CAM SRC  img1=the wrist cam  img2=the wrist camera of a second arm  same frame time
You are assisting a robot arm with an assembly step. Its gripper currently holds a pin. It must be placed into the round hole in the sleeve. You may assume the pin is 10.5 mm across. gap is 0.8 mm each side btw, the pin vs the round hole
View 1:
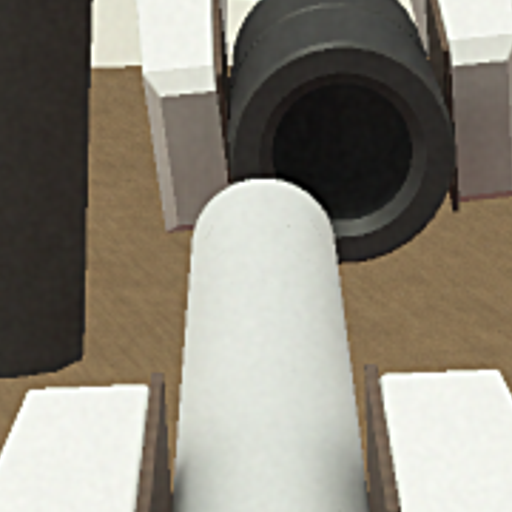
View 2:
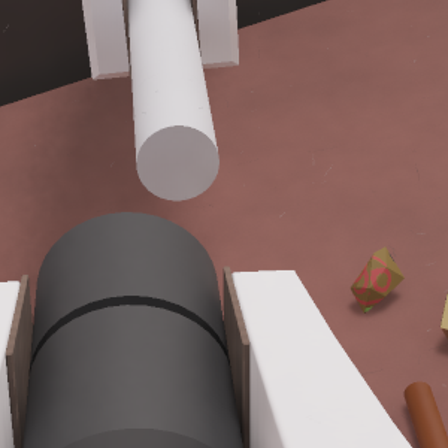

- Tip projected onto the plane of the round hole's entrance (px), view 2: (191, 280)
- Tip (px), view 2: (177, 163)
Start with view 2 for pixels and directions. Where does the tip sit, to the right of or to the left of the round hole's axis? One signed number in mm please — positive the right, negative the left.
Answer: 7
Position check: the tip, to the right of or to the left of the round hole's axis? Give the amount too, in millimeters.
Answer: 7 mm right
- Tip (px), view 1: (263, 248)
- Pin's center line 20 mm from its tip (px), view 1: (266, 337)
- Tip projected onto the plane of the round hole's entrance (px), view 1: (261, 155)
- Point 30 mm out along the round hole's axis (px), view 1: (359, 260)
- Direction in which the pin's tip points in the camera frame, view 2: [0.05, 0.59, -0.81]
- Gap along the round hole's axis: 27 mm
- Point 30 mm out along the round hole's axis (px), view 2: (123, 162)
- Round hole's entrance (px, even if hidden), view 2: (127, 289)
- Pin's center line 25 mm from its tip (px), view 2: (168, 84)
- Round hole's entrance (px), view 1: (342, 156)
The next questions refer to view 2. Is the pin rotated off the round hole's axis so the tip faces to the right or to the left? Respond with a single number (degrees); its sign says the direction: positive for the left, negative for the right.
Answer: 0
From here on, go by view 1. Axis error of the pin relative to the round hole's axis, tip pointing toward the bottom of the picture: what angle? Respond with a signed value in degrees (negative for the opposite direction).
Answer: 0
